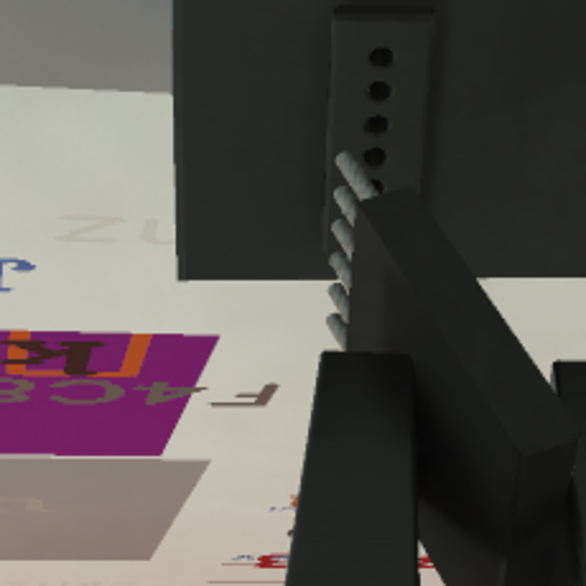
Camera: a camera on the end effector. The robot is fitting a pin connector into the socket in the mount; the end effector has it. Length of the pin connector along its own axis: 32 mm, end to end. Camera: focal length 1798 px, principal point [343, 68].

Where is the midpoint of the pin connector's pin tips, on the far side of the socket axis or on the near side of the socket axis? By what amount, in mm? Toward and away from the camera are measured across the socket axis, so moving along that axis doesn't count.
far side, 0.6 mm

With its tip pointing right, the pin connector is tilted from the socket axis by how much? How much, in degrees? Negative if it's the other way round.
-21

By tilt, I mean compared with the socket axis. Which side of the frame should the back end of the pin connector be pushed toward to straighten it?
Left

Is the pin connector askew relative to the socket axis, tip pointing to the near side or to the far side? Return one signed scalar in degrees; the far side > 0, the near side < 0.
-4

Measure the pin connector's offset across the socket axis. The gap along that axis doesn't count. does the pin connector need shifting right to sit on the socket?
yes

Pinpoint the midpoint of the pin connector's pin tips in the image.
[338, 241]

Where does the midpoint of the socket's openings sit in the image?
[376, 142]

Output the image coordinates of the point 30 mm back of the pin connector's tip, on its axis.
[519, 530]

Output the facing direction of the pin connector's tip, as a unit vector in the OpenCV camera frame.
[-0.41, -0.58, 0.70]

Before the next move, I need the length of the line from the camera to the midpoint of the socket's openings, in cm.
15.1 cm

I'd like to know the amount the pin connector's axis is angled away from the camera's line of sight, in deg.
50°

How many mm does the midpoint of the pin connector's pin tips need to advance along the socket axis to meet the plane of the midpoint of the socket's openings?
11.2 mm

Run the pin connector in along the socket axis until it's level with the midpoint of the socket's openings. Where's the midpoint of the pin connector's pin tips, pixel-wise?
[331, 152]

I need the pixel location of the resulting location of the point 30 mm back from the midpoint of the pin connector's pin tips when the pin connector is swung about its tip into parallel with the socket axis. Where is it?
[362, 549]
